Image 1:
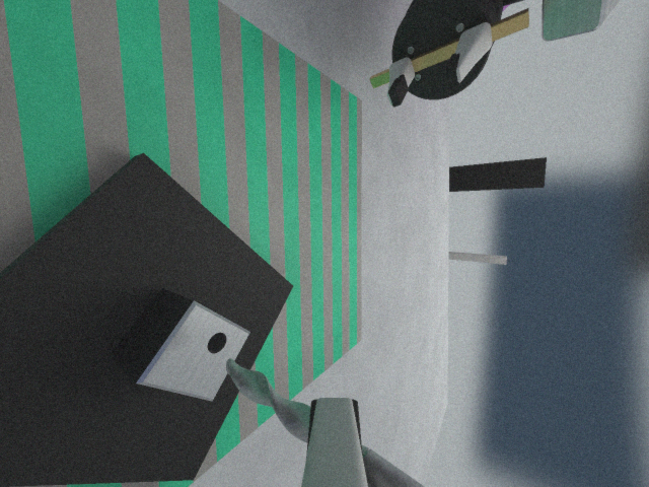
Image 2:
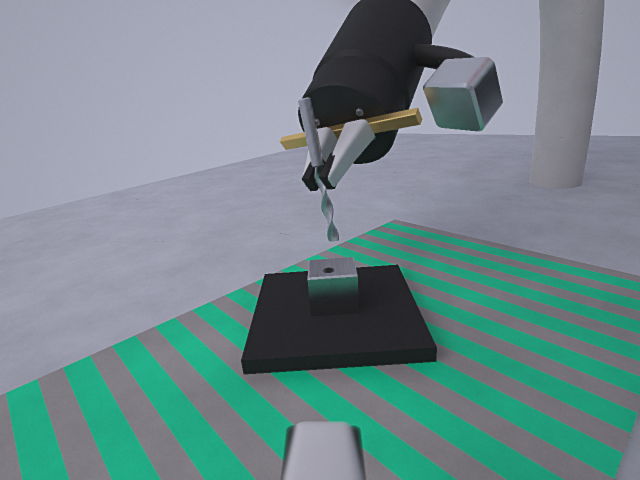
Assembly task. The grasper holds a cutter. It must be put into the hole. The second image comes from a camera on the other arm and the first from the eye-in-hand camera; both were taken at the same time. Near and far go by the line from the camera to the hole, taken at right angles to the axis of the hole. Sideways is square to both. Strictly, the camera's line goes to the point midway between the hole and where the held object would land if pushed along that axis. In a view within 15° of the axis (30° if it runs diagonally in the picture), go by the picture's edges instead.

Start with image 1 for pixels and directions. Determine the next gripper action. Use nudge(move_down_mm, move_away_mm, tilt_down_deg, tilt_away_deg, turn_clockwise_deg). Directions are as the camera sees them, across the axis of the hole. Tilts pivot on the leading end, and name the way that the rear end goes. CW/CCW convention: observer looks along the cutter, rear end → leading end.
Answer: nudge(-4.4, 4.7, -4, -8, 0)
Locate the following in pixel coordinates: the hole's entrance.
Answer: (217, 342)
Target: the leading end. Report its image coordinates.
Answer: (231, 367)
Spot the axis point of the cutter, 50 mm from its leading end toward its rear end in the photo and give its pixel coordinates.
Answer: (366, 469)
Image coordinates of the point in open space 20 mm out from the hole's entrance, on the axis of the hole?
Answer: (248, 359)
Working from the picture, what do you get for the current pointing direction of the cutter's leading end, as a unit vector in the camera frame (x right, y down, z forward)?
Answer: [-0.83, -0.20, 0.52]
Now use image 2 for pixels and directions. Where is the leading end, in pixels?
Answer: (334, 240)
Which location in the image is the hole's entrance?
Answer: (328, 270)
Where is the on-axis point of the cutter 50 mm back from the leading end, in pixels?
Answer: (317, 164)
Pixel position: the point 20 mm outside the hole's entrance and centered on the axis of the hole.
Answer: (326, 242)
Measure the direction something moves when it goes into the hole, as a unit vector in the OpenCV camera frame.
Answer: [0.07, 0.93, 0.37]
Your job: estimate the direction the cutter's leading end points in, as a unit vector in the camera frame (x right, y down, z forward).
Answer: [0.21, 0.94, 0.28]
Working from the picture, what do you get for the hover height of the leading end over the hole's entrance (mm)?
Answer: 19 mm
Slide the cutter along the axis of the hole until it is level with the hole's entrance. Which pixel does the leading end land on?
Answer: (335, 267)
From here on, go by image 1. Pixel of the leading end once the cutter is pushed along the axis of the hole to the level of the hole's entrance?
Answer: (201, 349)
